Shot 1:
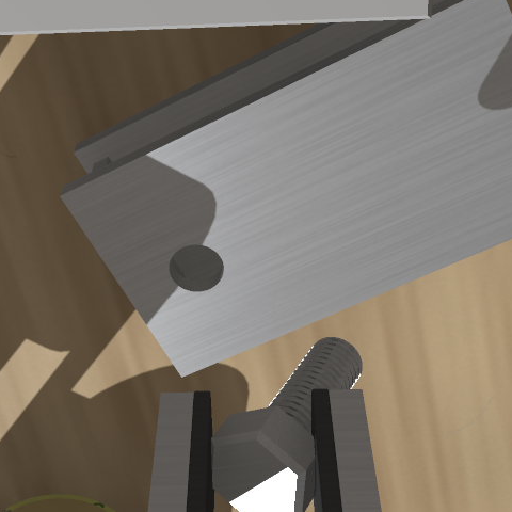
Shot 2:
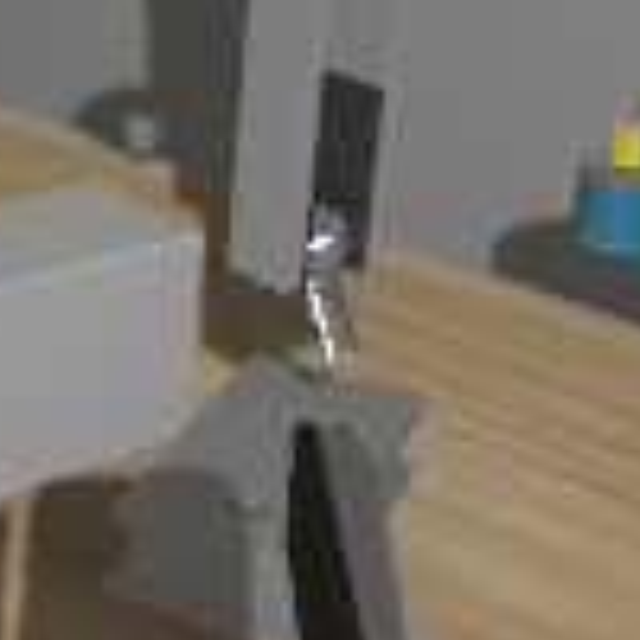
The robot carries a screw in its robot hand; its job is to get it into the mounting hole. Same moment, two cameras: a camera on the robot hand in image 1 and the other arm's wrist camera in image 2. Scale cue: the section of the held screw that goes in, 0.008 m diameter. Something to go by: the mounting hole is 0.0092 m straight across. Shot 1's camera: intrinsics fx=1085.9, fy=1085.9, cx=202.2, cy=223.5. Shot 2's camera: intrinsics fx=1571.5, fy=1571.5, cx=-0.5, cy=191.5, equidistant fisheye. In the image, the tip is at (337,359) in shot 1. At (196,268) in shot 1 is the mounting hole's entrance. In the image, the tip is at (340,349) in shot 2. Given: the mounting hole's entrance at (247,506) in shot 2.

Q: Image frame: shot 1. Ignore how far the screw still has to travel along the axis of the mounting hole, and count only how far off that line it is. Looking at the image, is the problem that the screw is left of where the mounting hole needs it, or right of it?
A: It's right of it.

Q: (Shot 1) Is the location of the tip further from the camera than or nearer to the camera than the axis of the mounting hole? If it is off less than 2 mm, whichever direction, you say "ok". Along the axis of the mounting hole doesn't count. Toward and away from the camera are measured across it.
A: ok

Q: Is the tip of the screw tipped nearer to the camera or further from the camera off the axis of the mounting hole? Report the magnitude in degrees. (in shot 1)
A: 4.2° further

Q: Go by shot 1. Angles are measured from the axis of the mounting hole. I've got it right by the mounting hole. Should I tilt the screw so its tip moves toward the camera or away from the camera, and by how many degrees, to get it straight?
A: Tip toward the camera, 4.2°

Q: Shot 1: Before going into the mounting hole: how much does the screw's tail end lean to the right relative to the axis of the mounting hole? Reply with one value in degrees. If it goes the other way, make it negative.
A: -24.1

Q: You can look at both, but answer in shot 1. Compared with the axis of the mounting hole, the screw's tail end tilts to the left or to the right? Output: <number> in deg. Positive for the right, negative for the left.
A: -24.1

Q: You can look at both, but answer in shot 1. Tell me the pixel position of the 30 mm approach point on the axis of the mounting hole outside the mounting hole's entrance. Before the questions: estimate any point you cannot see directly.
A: (188,378)

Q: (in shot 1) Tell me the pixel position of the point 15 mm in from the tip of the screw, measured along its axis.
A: (298,416)

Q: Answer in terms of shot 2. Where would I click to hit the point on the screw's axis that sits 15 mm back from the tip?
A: (323,288)

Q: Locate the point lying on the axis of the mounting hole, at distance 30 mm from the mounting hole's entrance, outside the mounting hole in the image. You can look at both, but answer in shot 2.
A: (265,365)

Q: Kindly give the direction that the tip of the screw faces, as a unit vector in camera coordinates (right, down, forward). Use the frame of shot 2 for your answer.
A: [0.34, 0.80, 0.50]

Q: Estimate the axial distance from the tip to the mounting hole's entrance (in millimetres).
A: 27.3

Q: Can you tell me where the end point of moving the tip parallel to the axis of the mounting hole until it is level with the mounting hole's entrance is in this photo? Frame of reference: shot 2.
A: (322,472)

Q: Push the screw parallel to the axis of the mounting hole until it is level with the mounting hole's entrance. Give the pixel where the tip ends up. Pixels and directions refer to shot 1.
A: (324,261)

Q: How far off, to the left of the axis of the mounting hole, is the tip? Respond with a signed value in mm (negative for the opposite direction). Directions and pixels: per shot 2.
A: -13.6

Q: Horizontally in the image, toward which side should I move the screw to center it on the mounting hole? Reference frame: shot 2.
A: The left.

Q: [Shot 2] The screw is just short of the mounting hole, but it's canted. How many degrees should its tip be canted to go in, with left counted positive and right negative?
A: +18.7°

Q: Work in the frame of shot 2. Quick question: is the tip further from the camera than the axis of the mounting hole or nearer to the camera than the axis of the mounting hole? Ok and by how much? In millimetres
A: 16.3 mm further

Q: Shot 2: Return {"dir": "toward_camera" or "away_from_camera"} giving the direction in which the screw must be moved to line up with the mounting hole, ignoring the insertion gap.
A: {"dir": "toward_camera"}
